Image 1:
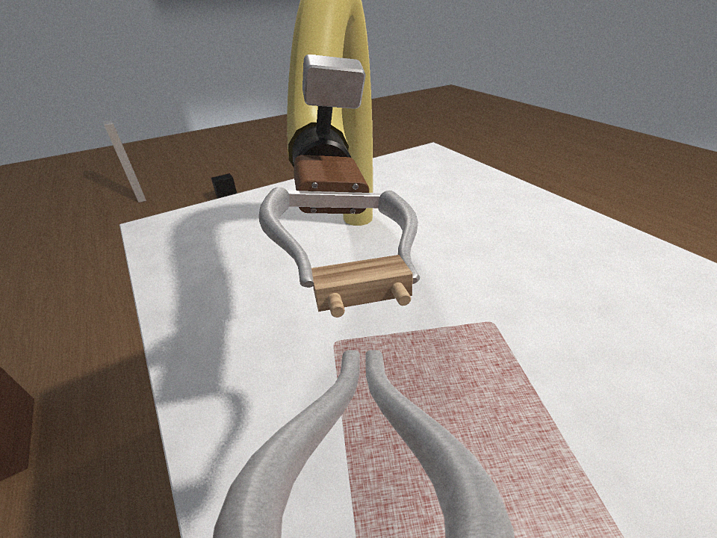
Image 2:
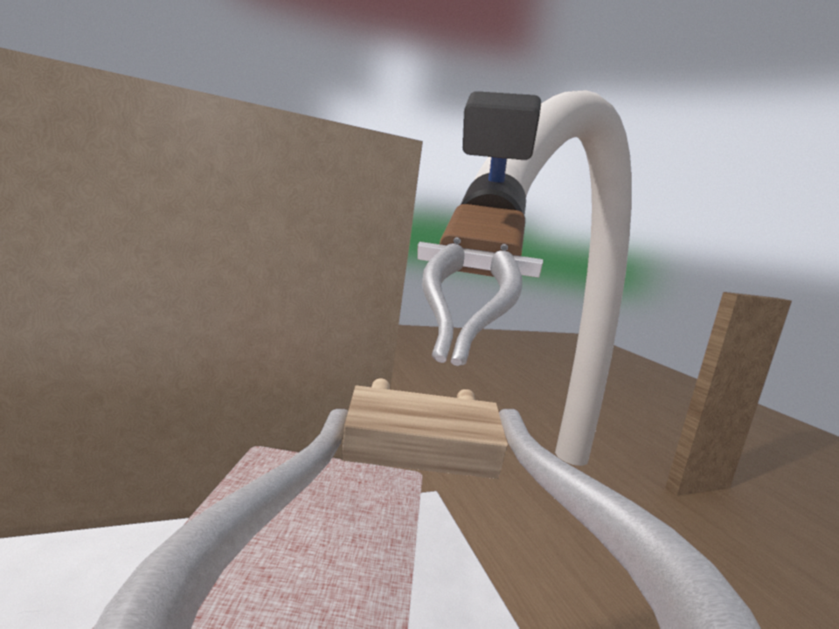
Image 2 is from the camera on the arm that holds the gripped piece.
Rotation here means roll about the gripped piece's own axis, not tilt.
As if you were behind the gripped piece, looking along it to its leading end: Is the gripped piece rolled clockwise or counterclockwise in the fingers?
clockwise
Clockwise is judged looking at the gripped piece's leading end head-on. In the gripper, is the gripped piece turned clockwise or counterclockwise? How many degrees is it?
counterclockwise, 8.4 degrees
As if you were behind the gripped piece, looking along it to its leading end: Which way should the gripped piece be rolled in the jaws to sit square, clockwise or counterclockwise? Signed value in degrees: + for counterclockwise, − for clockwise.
8.4
